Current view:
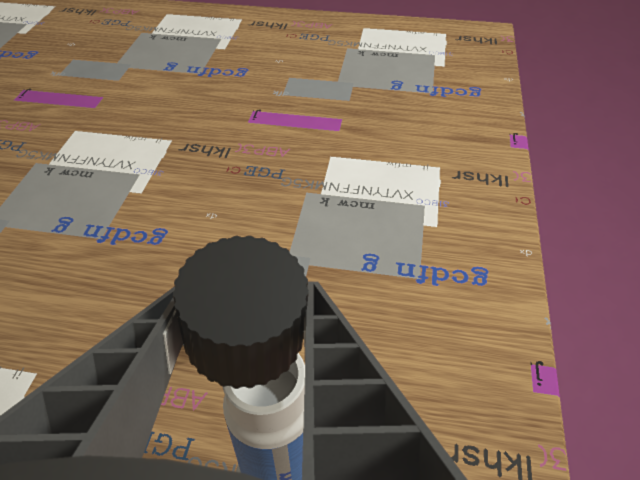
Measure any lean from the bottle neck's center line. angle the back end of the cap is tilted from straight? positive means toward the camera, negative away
+4°

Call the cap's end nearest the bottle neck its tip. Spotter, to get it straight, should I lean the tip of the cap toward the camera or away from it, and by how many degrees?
Toward the camera, 4°

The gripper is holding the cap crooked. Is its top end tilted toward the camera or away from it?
toward

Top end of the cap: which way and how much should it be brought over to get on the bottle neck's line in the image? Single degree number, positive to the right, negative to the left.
-4°

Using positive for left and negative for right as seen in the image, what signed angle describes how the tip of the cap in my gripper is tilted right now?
4°

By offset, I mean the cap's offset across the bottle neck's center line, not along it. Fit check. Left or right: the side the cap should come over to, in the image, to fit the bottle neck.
Right

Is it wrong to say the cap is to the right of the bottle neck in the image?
Yes

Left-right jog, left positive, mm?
-3.7 mm

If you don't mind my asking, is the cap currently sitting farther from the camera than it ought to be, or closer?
closer
